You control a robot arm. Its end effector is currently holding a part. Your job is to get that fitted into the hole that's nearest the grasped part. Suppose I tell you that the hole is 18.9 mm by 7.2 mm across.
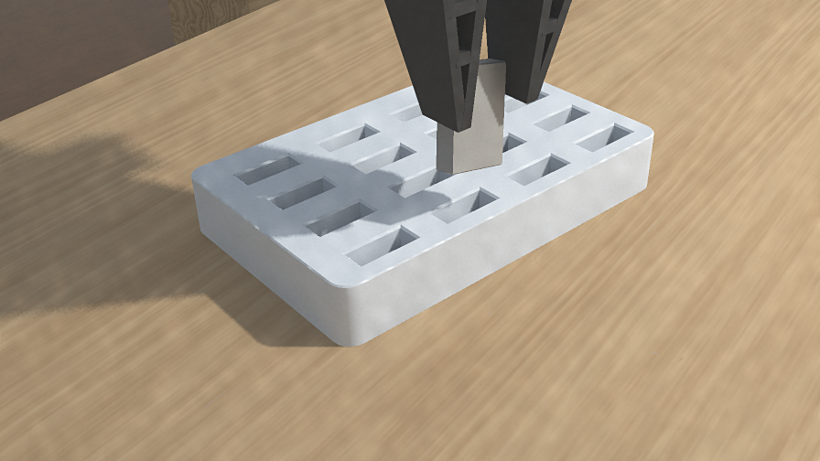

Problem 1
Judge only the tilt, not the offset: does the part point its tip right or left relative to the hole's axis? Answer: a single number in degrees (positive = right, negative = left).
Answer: -1
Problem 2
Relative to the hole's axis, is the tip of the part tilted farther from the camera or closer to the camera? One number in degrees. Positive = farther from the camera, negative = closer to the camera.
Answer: -16
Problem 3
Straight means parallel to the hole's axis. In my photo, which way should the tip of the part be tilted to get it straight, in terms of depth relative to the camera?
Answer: Away from the camera
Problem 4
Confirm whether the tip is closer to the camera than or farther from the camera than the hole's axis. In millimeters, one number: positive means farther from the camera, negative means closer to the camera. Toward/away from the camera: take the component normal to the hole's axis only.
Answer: -3.3
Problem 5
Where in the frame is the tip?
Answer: (469, 167)
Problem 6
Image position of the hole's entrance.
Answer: (464, 204)
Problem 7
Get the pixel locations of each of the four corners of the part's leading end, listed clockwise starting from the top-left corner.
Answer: (436, 170), (485, 160), (502, 165), (452, 175)
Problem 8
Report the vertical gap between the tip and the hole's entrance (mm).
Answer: 13.9
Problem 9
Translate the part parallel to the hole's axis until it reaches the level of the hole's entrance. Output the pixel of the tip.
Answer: (468, 211)
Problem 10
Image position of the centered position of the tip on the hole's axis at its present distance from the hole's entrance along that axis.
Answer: (464, 161)
